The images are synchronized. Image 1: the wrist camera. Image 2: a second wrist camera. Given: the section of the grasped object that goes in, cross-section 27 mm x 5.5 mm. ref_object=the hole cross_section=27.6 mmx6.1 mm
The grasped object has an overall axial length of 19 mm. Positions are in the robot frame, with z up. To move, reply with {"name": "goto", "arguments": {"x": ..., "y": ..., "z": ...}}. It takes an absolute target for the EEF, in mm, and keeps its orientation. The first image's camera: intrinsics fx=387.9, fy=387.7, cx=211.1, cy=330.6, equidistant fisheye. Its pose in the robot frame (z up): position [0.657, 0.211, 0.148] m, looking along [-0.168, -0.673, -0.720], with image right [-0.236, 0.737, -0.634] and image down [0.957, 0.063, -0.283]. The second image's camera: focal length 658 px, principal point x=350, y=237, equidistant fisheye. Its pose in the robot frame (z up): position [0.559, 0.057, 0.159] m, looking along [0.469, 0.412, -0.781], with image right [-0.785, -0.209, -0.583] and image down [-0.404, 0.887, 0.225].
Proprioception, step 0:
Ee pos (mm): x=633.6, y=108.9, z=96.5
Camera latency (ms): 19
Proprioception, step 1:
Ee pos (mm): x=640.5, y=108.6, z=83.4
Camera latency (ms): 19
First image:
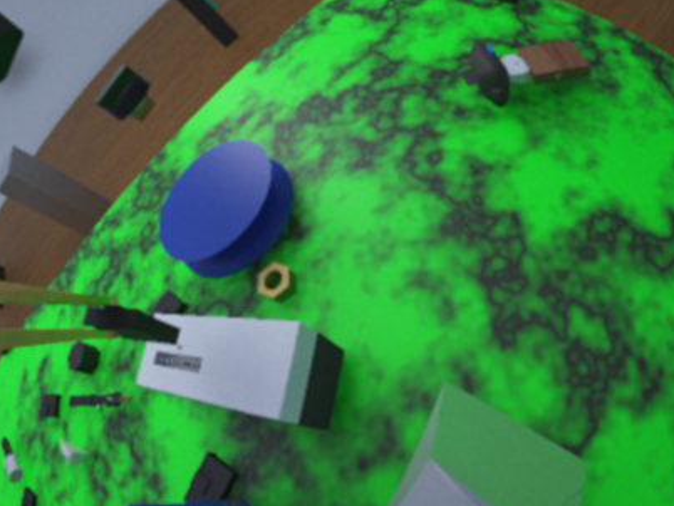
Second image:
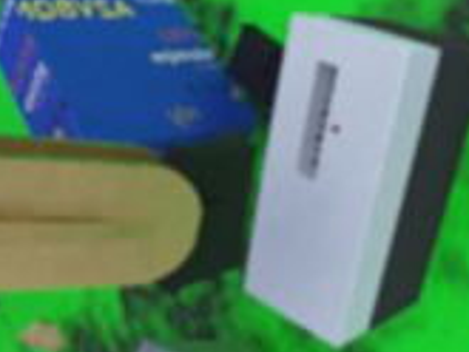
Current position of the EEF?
x=640.5, y=108.6, z=83.4

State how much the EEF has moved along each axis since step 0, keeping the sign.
x=6.9, y=-0.3, z=-13.1

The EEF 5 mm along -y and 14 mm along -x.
{"name": "goto", "arguments": {"x": 626.5, "y": 103.6, "z": 83.4}}

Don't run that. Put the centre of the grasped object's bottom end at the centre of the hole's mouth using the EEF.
{"name": "goto", "arguments": {"x": 645.2, "y": 95.1, "z": 57.0}}
